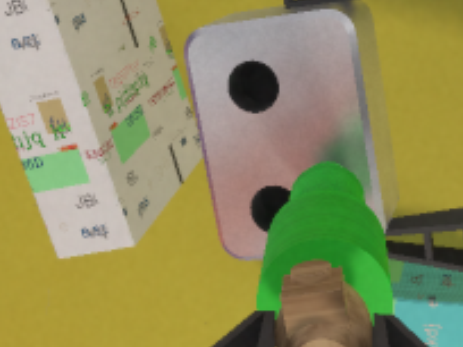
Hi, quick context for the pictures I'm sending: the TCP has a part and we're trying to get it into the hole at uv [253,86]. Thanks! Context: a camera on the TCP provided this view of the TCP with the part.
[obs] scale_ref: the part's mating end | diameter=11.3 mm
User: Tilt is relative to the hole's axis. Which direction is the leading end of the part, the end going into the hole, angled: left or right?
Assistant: left
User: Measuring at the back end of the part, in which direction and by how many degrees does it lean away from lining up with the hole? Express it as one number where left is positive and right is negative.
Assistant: -10°
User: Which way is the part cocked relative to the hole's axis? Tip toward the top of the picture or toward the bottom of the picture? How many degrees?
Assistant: 0°
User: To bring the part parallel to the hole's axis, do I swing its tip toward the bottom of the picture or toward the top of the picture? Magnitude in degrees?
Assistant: 0°
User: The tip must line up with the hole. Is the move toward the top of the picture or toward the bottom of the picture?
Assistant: Up
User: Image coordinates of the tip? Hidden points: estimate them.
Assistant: [327, 186]
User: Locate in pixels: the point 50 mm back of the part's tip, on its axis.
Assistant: [325, 269]
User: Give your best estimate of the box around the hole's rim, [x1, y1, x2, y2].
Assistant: [227, 60, 279, 113]
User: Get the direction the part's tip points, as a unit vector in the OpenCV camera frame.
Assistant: [0.03, -0.27, 0.96]
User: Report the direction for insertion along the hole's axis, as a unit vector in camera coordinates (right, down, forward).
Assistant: [0.21, -0.26, 0.94]
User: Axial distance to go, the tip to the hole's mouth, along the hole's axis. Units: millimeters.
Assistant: 2.6 mm
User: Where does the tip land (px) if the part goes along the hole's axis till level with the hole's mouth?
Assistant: [329, 182]
